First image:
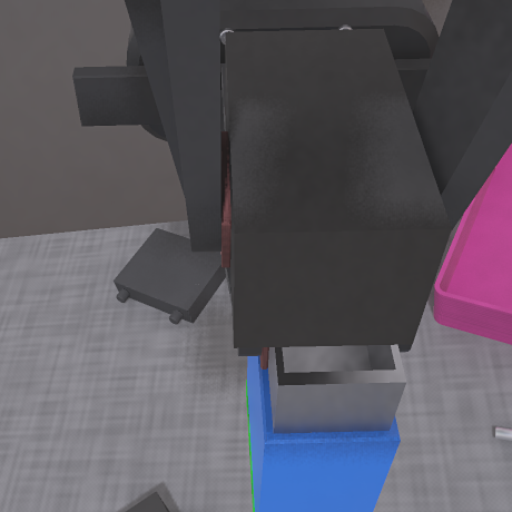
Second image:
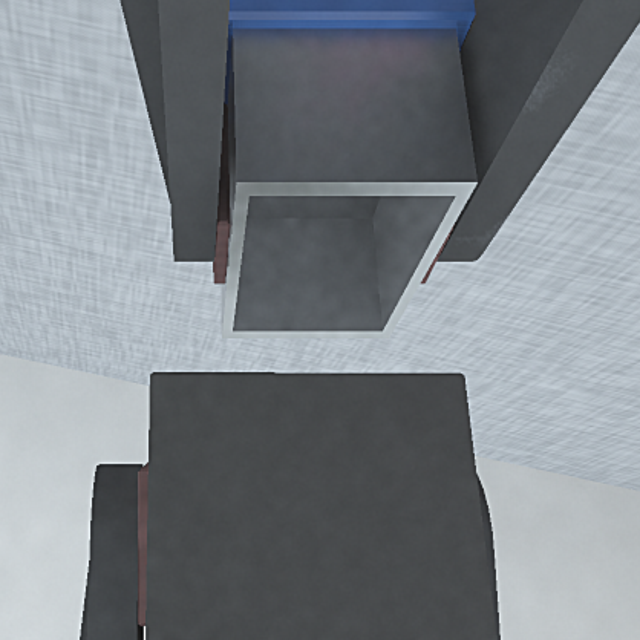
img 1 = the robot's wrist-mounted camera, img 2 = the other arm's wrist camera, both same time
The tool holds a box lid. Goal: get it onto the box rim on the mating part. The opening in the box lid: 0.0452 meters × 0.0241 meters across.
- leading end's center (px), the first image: (306, 233)
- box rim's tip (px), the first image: (326, 288)
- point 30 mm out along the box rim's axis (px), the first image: (344, 178)
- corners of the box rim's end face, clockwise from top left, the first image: (262, 212), (365, 210), (406, 382), (278, 385)
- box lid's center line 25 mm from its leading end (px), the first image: (319, 122)
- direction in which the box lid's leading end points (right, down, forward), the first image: [0.01, 0.68, 0.74]
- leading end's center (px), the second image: (280, 438)
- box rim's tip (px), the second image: (326, 274)
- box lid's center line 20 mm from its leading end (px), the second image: (288, 627)
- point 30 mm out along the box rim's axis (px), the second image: (343, 534)
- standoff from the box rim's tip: 19 mm
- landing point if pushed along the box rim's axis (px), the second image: (274, 282)
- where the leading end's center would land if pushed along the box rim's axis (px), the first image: (298, 299)
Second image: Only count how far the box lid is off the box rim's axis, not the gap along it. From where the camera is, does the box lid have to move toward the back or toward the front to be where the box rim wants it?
front
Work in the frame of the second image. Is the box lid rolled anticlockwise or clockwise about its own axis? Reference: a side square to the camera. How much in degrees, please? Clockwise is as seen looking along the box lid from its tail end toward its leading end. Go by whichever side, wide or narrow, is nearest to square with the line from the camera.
clockwise, 6 deg
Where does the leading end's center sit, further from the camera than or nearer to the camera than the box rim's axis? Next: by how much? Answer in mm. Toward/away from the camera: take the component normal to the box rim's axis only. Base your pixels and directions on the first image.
nearer, 4 mm
